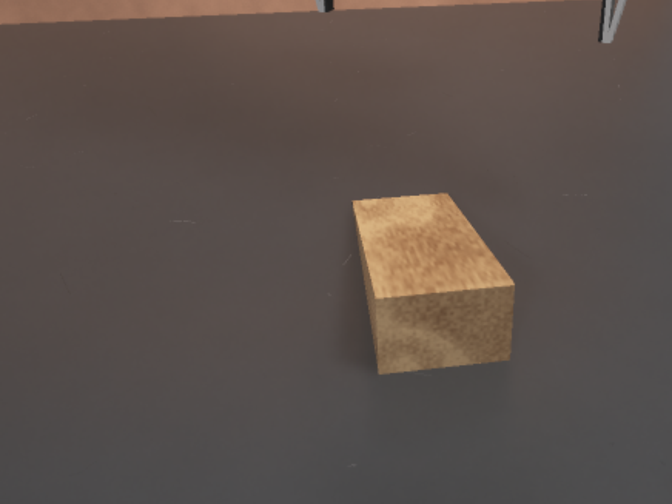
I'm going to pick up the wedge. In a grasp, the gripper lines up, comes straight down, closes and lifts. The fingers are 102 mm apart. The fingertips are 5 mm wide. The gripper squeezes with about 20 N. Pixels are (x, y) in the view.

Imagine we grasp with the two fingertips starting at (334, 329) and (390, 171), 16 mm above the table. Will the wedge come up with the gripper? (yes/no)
no
